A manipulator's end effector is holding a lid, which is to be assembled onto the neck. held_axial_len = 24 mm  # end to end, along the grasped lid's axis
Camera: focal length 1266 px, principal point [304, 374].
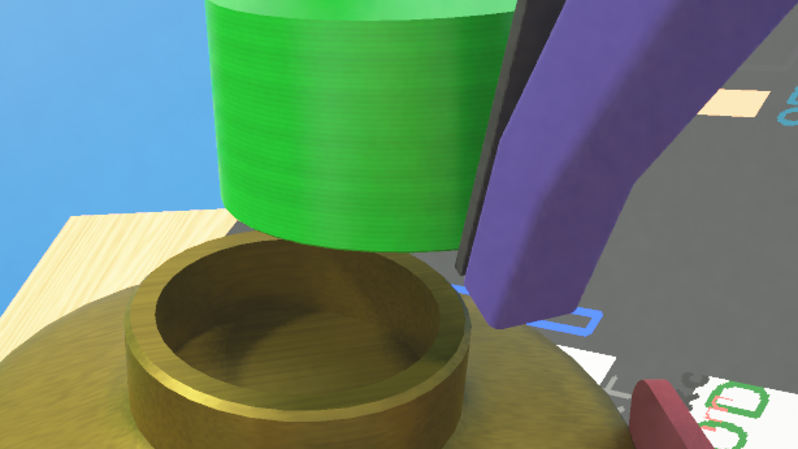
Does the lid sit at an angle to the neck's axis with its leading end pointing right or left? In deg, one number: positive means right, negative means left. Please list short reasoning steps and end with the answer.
Leading end at [412, 185]
20 mm back along its center line: [410, 13]
If it were straight, that would be at [425, 21]
The difference has a component of 15.1 px left
At about 9.01 px/mm, that's 15.1 / 9.01 = 1.7 mm
Its rear end leans asin(1.7 / 20) = 5° that way, so its leading end points right
Answer: 5

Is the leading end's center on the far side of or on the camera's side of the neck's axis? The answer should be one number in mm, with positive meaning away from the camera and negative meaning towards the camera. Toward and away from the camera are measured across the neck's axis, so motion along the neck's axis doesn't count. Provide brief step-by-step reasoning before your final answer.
Leading end at [412, 185], neck at [298, 309]
Gap along the axis ≈ 13.0 mm
Pushed straight on, it lands at [404, 278]
Its miss has a component of 36.9 px away from the camera
Scale that way ≈ 4.32 px/mm
Offset = 36.9 / 4.32 = 8.5 mm
Answer: 8.5

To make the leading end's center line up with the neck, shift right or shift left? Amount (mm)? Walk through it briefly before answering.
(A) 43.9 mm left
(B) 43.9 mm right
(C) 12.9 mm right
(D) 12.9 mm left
Leading end at [412, 185], neck at [298, 309]
Gap along the axis ≈ 13.0 mm
Pushed straight on, it lands at [404, 278]
Its miss has a component of 104.9 px right
Scale that way ≈ 8.16 px/mm
Offset = 104.9 / 8.16 = 12.9 mm
Answer: D

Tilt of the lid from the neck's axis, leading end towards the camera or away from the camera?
Towards

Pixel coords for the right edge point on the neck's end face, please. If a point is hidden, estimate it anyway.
[464, 318]

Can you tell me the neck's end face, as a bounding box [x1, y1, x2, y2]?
[130, 228, 464, 409]

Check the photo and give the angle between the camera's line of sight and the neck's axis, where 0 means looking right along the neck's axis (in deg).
57

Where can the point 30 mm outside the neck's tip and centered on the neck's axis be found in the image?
[303, 71]
